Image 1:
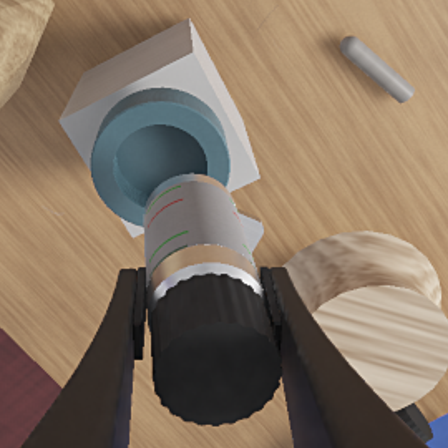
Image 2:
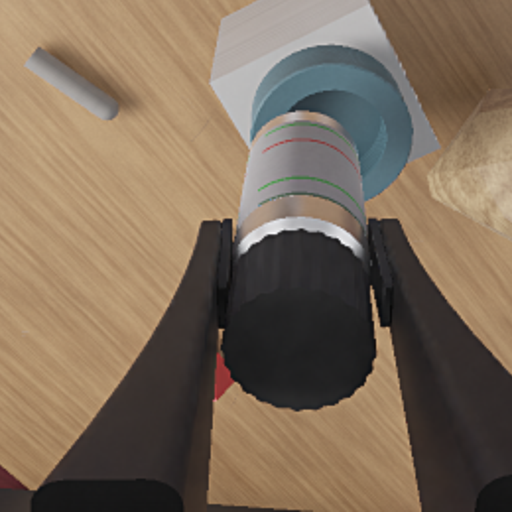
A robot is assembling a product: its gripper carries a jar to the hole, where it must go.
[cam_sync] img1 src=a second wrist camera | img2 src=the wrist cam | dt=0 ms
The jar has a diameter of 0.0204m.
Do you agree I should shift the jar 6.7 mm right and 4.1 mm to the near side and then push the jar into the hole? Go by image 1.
Not yet. That move goes the wrong way. Swing the jar's back end 4 degrees left, pivoting on its leading end. Shift the jar 6.7 mm left and 4.1 mm to the near side. Then push it straight in.
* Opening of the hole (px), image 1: [160, 168]
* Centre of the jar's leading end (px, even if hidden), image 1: [189, 211]
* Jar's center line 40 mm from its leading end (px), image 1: [210, 331]
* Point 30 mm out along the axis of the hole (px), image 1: [157, 232]
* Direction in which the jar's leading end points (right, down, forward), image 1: [-0.08, -0.34, 0.94]
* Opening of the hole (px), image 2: [331, 140]
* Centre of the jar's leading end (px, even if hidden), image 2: [303, 155]
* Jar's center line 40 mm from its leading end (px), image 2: [299, 298]
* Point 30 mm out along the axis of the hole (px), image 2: [347, 223]
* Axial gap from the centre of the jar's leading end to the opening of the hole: 13.9 mm
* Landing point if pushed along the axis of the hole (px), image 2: [300, 122]
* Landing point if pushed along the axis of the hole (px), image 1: [187, 183]
